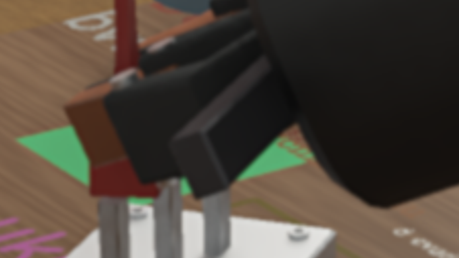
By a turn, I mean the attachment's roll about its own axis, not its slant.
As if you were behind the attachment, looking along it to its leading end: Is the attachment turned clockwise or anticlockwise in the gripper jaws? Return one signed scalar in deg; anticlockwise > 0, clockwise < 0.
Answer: 12
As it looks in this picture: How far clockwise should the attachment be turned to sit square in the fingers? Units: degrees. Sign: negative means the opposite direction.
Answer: 12
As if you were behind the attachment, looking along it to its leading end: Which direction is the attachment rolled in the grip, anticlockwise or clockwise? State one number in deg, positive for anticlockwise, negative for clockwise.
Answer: 12
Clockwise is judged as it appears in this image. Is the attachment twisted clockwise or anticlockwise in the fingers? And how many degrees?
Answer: Anticlockwise, 12°
